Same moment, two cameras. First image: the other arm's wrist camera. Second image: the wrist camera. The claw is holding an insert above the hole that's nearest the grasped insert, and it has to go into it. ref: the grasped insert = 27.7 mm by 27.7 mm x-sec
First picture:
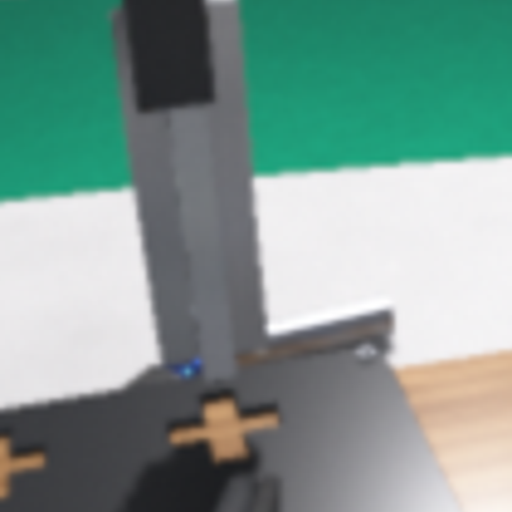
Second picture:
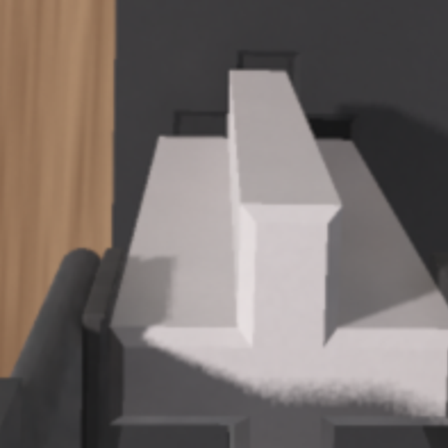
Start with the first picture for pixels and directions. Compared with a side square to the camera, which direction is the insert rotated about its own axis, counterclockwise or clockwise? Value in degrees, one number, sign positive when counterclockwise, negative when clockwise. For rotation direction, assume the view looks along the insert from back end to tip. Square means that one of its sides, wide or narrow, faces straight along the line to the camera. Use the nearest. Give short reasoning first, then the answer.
Across its tip, its midline runs from x=165, y=361 to x=263, y=344
Square to the camera, that would run from x=164, y=360 to x=264, y=346
So it's rolled about 3° counterclockwise
Final answer: 3
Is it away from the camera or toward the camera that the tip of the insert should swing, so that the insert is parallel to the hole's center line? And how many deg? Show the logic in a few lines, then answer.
If it were straight, the insert would be seen about 58° from end-on
It's seen about 58° from end-on
Its back end leans 58 - 58 = 0°
Final answer: 0 degrees
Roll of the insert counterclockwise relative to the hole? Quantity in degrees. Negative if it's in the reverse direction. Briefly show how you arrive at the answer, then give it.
Across its tip, its midline runs from x=165, y=361 to x=263, y=344
Matched to the hole, that would run from x=165, y=361 to x=263, y=344
So it's rolled about 0°
Final answer: 0
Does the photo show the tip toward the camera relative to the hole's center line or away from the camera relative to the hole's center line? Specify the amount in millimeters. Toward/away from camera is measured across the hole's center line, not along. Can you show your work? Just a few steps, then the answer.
Tip at x=214, y=353, hole at x=223, y=422
Gap along the axis ≈ 19.4 mm
Pushed straight in, it lands at x=223, y=416
Its miss has a component of 5.5 px away from the camera
Scale that way ≈ 2.25 px/mm
Offset = 5.5 / 2.25 = 2.4 mm
Final answer: Away, 2.4 mm
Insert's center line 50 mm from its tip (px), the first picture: x=190, y=167
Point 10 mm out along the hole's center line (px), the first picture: x=218, y=390
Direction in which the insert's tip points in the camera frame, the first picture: [0.02, 0.86, 0.51]
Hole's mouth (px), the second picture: x=266, y=143
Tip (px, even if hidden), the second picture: x=254, y=164
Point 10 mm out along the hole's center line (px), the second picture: x=269, y=155
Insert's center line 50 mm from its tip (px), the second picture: x=268, y=253
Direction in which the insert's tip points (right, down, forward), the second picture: [-0.07, -0.11, 0.99]
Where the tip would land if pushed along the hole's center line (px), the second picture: x=251, y=140
